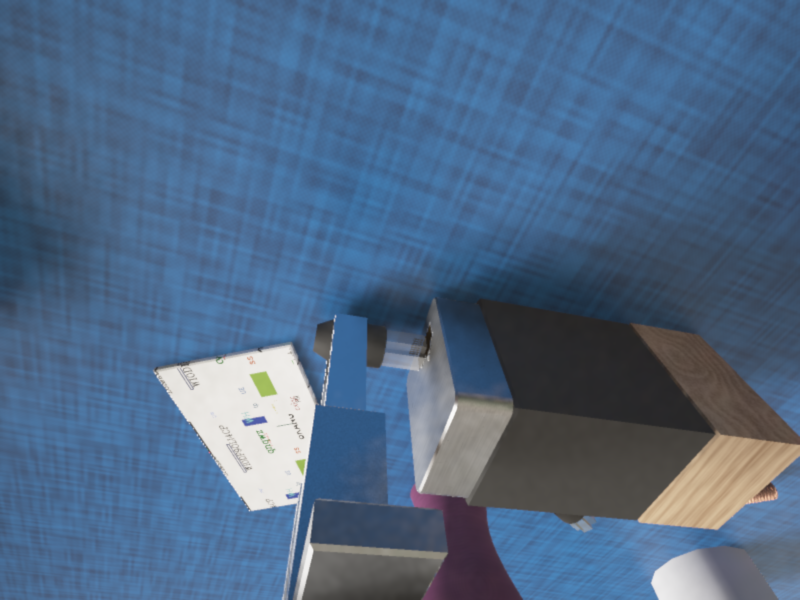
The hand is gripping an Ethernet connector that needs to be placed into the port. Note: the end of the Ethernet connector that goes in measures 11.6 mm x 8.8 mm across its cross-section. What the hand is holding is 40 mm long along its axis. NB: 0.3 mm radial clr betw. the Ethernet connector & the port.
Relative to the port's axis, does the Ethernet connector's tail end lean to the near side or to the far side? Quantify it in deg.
0.0°

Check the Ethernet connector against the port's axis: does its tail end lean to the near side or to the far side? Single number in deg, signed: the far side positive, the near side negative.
0.0

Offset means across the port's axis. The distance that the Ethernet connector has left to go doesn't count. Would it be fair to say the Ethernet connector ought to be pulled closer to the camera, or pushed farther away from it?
pulled
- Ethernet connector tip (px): x=422, y=353
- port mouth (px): x=426, y=342
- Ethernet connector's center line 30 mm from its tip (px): x=341, y=341
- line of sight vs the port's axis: 76.1°
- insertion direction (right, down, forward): [0.97, 0.16, 0.17]

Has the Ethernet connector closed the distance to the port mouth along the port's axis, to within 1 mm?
yes
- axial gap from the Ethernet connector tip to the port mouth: 0.000 m
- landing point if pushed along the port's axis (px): x=422, y=353
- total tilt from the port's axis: 0.0°
